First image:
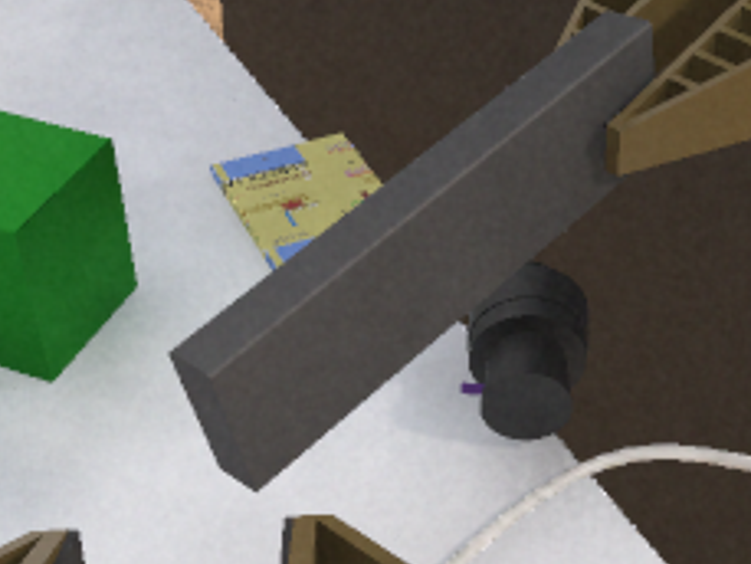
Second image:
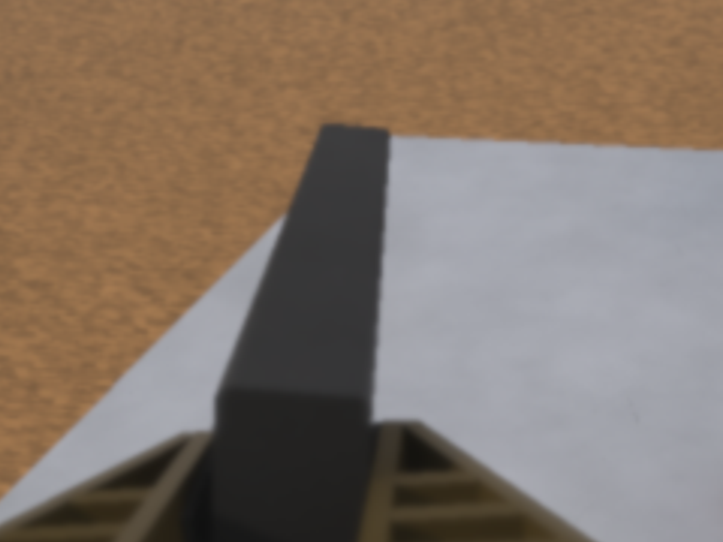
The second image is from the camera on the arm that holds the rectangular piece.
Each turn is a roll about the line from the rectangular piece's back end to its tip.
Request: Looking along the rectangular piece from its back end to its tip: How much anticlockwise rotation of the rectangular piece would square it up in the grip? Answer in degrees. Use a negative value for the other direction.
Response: 8.9
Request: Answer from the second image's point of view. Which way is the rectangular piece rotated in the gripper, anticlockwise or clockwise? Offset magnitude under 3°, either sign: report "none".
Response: clockwise
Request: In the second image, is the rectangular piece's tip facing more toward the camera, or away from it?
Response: away
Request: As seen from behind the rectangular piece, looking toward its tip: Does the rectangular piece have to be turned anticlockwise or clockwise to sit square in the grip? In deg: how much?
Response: 8.9° anticlockwise
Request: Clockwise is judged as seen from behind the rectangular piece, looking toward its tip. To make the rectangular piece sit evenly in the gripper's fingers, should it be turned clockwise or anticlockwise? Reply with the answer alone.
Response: anticlockwise
